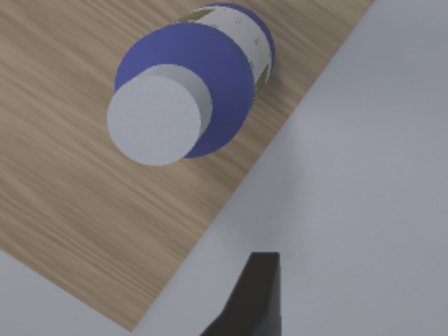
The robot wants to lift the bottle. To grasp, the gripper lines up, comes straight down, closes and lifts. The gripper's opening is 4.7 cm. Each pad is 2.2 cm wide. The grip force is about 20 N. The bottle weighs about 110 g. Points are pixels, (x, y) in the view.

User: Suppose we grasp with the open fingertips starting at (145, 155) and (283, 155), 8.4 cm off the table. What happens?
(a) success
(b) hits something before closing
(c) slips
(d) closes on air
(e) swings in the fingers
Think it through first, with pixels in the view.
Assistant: Way in: a finger hits the bottle at (118, 147).
Answer: b
